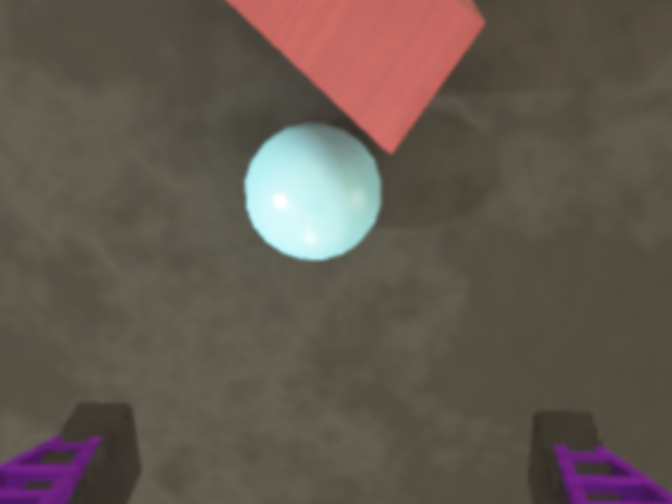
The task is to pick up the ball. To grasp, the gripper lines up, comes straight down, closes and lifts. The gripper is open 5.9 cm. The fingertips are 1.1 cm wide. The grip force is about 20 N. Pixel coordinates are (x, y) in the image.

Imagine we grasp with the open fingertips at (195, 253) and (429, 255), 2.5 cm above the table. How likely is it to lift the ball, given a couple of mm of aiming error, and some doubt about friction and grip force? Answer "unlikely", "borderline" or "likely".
borderline
